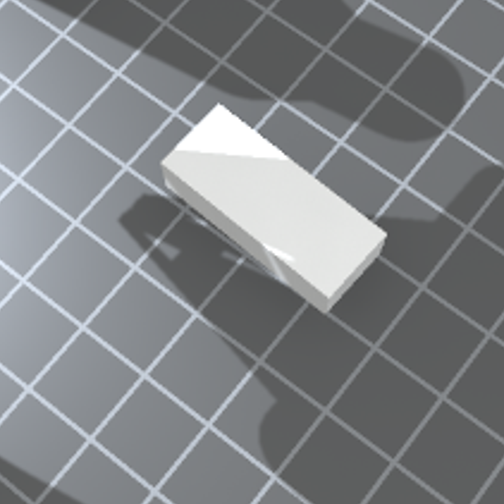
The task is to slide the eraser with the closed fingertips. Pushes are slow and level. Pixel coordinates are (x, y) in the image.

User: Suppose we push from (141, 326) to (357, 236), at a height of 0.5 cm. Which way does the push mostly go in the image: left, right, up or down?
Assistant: right

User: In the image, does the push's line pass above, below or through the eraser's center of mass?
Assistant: Below it

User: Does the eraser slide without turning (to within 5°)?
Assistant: No.
